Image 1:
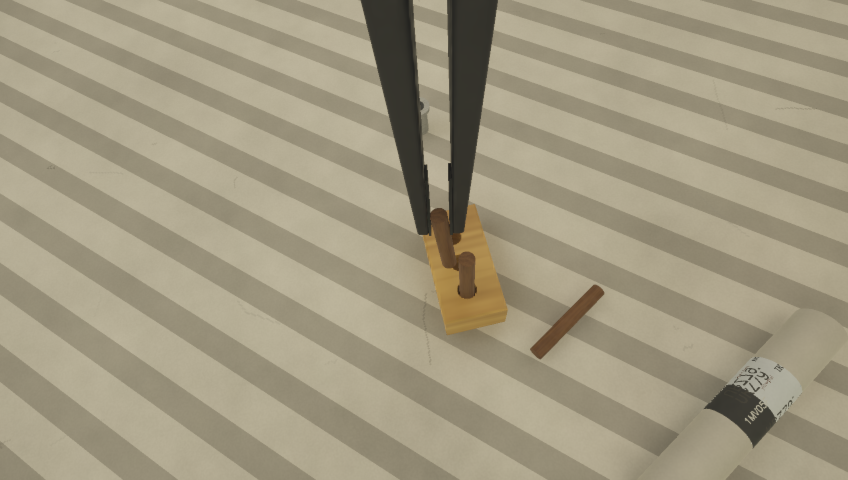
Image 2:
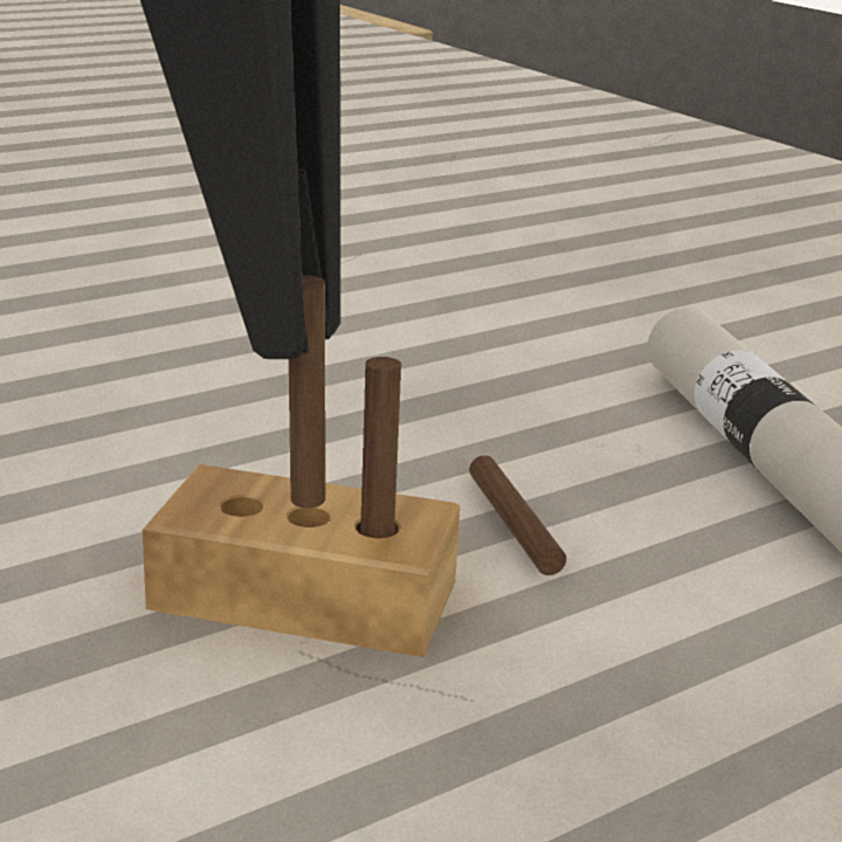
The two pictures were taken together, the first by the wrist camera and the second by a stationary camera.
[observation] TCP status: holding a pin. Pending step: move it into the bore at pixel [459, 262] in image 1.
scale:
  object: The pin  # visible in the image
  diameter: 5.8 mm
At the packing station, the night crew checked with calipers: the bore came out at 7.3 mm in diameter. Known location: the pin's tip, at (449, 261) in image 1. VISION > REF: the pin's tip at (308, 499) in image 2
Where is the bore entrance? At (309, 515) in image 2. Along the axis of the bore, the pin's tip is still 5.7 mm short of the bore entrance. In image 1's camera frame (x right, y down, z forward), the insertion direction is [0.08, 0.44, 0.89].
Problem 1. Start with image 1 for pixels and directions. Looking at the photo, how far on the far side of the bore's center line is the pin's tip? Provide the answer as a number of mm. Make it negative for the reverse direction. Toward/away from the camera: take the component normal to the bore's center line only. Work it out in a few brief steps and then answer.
Image 1: tip at (449, 261), bore at (459, 262)
Image 2: tip at (308, 499), bore at (309, 515)
Let g be the gap along the axis, d the offset away from image 1's camera, and s the offset to the right in image 1
s ≈ -4.1 mm
In image 1 it looks 0.4 mm out along the axis: 0.4 g + 0.92 d + 0.02 s = 0.4
In image 2 it looks 2.8 mm out along the axis: 0.88 g + 0.23 d + 0.43 s = 2.8
Solving: g = 5.7 mm, d = -2.0 mm
=> -2.0
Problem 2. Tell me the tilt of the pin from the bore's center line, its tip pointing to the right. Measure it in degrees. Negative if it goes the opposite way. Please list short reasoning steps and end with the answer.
Tip at (449, 261)
30 mm back along its center line: (441, 227)
If it were straight, that would be at (446, 226)
The difference has a component of 4.9 px to the left
At about 2.93 px/mm, that's 4.9 / 2.93 = 1.7 mm
Its rear end leans asin(1.7 / 30) = 3° that way, so its tip points to the right
=> +3
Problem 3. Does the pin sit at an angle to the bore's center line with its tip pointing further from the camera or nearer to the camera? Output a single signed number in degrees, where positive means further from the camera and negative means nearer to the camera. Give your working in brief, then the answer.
If it were straight, the pin would be seen about 24° from end-on
It's seen about 23° from end-on
Its rear end leans 24 - 23 = 1° nearer to the camera, so its tip points further from the camera
=> +1
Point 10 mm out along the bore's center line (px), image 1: (459, 252)
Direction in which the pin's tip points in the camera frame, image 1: [0.13, 0.43, 0.89]
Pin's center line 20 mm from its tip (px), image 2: (307, 391)
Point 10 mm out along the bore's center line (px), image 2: (309, 463)
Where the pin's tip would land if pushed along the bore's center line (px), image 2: (307, 529)
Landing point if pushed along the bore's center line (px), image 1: (449, 267)
